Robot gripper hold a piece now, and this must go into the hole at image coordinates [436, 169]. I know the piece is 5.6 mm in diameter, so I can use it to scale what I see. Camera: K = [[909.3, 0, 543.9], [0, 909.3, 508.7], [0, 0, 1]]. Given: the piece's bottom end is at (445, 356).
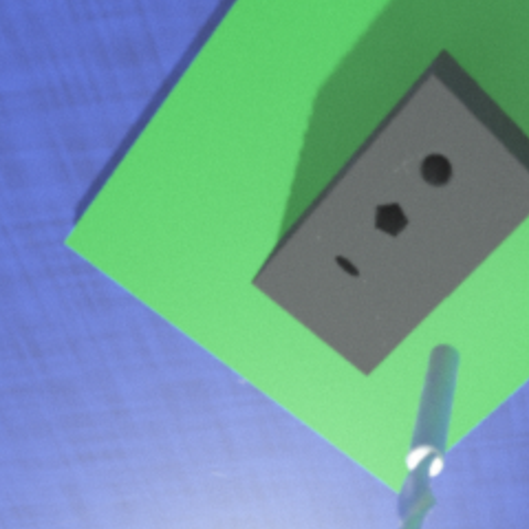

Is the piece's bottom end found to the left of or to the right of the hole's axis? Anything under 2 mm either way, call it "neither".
Right

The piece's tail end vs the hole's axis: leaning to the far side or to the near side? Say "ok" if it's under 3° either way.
ok

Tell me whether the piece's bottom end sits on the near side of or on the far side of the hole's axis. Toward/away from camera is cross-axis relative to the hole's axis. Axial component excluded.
Far side

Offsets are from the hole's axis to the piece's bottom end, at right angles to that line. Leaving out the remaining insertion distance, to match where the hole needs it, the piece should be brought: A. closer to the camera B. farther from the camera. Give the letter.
A
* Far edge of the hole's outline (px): (433, 184)
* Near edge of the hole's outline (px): (440, 154)
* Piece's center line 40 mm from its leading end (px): (421, 480)
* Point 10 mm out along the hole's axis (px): (431, 185)
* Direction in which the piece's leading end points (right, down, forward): [0.00, -0.60, 0.80]
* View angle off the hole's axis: 17°
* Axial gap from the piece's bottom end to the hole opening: 28 mm
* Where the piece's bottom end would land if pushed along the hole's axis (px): (456, 293)
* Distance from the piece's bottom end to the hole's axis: 25 mm
